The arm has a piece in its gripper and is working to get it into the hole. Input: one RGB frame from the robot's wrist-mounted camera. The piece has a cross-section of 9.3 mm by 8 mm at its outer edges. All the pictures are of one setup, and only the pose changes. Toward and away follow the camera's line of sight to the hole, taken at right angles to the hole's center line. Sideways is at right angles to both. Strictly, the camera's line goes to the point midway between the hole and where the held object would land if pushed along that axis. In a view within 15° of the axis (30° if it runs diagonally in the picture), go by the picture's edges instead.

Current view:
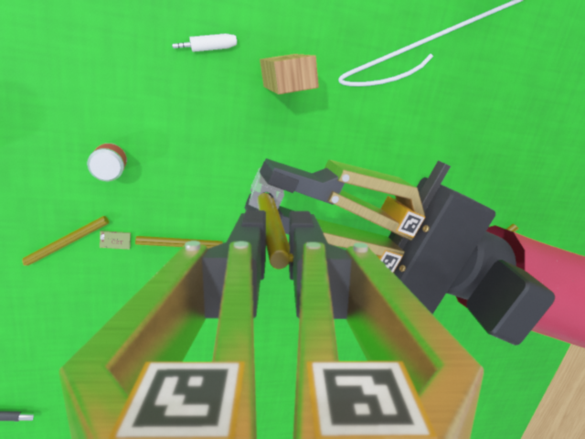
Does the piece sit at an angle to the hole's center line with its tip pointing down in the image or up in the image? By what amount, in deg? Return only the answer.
2.9 degrees up

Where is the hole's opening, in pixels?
[266, 199]

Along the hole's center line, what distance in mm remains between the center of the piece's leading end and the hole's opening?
Unclear when looking along the axis: probably 0 to 12 mm. A look from the side would help.

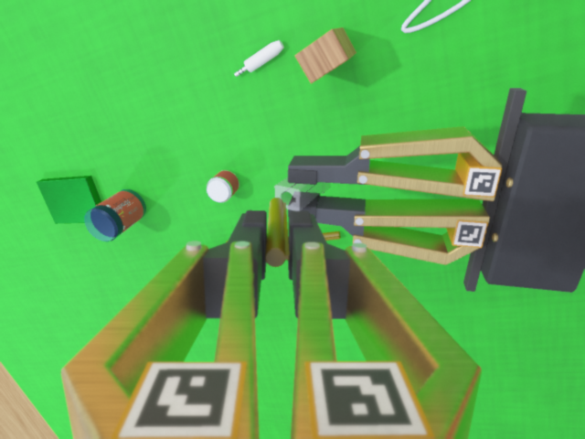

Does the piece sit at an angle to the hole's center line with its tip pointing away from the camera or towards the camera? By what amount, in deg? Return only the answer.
28.2 degrees away

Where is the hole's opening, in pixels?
[287, 198]

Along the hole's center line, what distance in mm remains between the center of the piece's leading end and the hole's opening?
13.6 mm

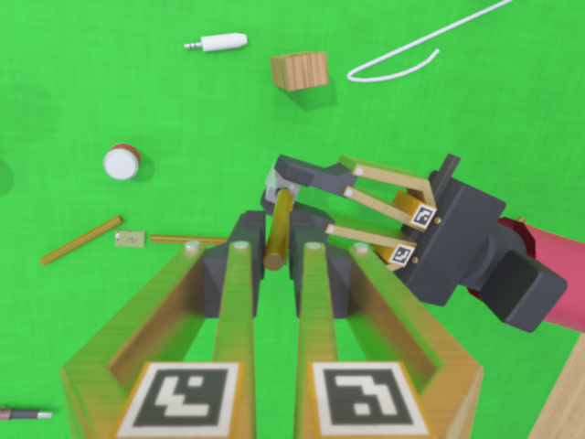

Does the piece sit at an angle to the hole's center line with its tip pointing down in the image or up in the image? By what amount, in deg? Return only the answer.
5.4 degrees up

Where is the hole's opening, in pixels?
[282, 194]

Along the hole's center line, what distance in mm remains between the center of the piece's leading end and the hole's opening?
Unclear when looking along the axis: probably 0 to 17 mm. A look from the side would help.

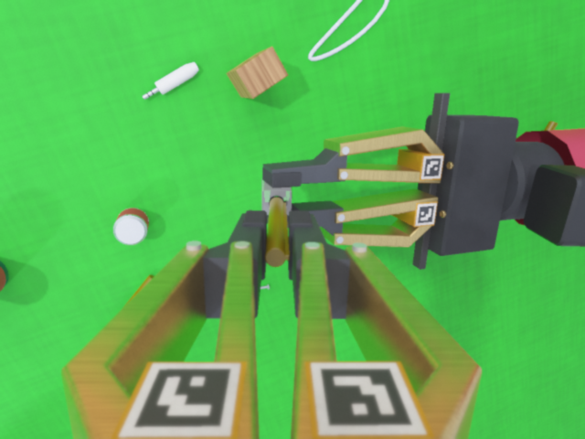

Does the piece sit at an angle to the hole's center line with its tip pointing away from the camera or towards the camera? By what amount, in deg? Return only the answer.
0.0 degrees

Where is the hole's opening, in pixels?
[276, 203]

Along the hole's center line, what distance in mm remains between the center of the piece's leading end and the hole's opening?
1.7 mm

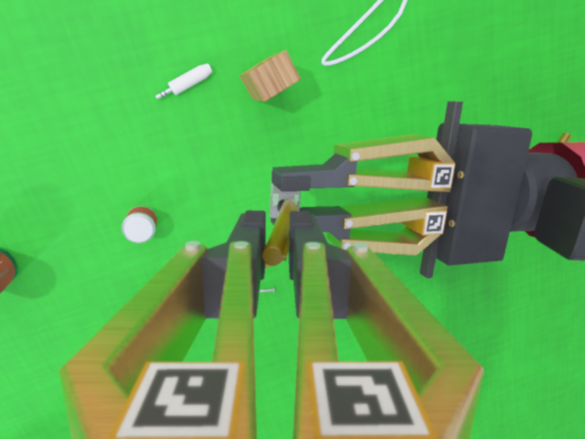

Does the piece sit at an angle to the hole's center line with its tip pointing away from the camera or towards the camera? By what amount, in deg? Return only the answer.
0.9 degrees away

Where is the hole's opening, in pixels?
[284, 206]

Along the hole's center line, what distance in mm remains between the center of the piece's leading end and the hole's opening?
1.0 mm

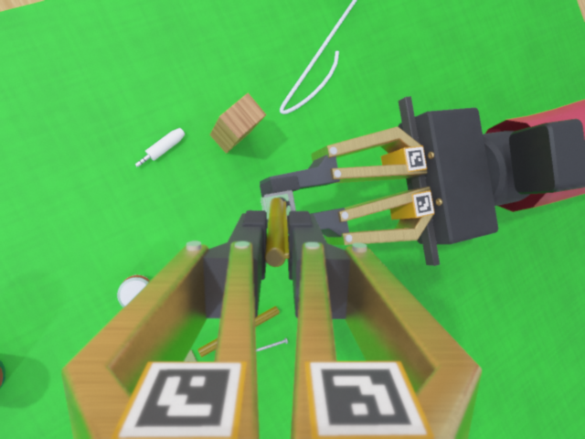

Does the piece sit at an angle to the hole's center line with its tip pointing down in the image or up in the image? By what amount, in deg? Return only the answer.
17.7 degrees up

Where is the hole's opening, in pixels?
[280, 204]

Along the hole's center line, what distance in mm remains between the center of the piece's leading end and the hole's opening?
Unclear when looking along the axis: probably 0 to 12 mm. A look from the side would help.

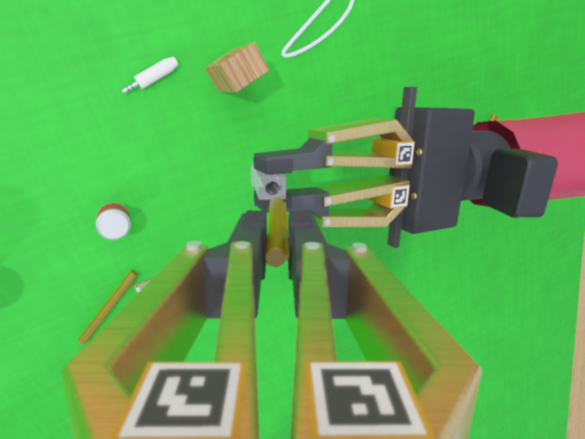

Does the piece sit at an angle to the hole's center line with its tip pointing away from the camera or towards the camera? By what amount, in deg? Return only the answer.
3.6 degrees away

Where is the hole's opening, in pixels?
[272, 188]

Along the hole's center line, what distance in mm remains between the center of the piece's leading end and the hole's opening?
Unclear when looking along the axis: probably 1 to 26 mm. A look from the side would help.

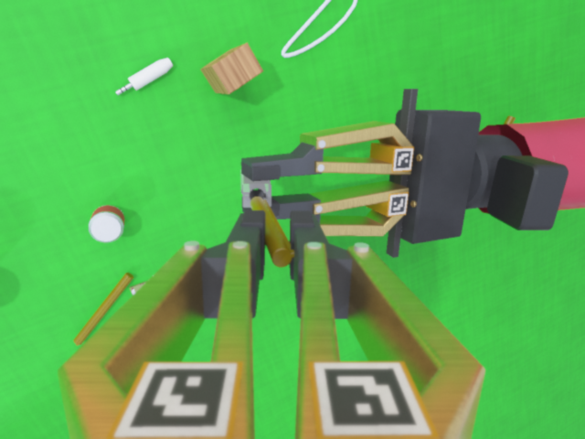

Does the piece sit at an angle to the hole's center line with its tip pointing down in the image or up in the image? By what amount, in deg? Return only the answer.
0.5 degrees up

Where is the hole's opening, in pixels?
[257, 195]

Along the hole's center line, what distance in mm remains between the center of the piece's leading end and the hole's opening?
Unclear when looking along the axis: probably 0 to 16 mm. A look from the side would help.
